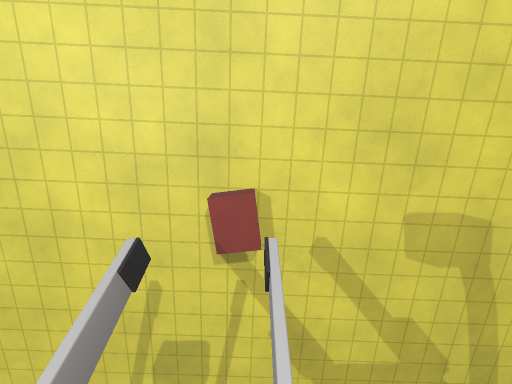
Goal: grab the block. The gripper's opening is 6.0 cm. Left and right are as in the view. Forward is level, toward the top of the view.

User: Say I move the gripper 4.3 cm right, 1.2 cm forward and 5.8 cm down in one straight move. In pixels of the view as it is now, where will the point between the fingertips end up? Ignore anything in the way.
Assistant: (278, 197)

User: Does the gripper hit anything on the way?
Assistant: Yes.
